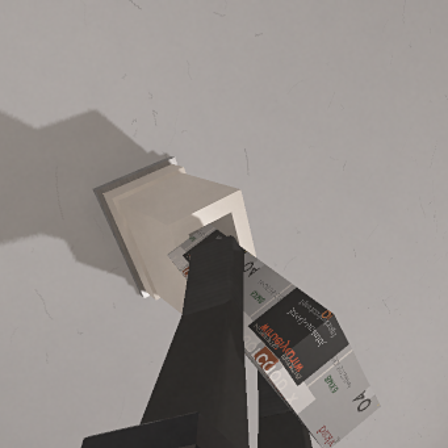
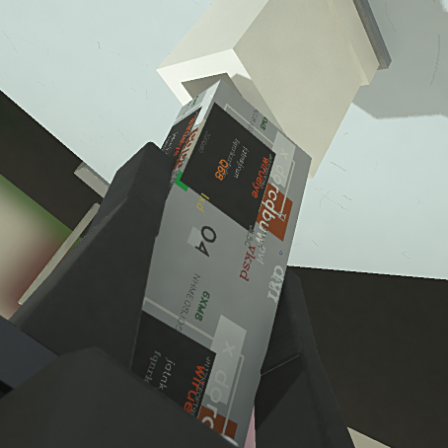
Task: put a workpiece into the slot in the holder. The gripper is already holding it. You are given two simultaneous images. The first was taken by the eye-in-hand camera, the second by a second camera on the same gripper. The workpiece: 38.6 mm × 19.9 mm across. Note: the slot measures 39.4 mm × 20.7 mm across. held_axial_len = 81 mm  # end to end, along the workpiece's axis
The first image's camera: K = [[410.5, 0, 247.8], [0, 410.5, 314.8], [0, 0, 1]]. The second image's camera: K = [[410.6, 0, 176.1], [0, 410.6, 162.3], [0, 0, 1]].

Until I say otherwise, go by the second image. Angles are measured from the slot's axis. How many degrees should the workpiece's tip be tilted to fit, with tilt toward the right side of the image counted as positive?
9.5°
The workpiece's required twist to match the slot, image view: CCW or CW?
CW
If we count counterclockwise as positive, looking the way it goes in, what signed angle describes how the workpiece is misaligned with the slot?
15.1°
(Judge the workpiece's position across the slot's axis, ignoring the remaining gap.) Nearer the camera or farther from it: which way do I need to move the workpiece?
Farther from it.
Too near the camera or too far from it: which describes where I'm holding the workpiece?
Too near the camera.
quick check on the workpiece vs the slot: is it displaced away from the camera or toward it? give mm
toward the camera, 5 mm
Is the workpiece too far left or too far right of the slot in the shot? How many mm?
Right, 5 mm
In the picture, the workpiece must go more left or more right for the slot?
More left
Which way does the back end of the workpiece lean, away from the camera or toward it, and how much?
Toward the camera, 7.1 degrees.
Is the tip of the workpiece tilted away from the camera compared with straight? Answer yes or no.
yes
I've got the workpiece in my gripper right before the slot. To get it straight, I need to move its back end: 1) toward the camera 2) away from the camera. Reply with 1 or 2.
2
